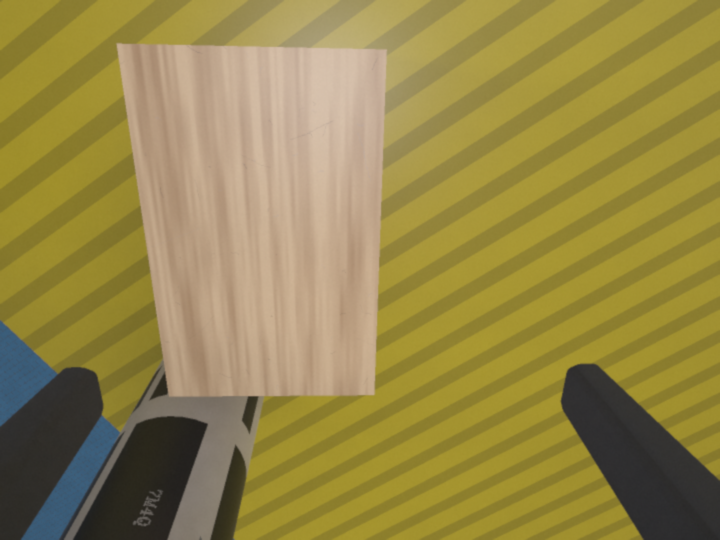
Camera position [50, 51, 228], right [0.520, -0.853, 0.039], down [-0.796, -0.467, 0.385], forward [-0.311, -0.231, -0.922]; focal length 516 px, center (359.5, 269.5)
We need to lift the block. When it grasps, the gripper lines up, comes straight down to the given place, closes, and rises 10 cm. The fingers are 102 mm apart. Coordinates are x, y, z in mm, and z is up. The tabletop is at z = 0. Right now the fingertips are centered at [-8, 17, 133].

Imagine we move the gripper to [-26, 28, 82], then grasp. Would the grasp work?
Yes.
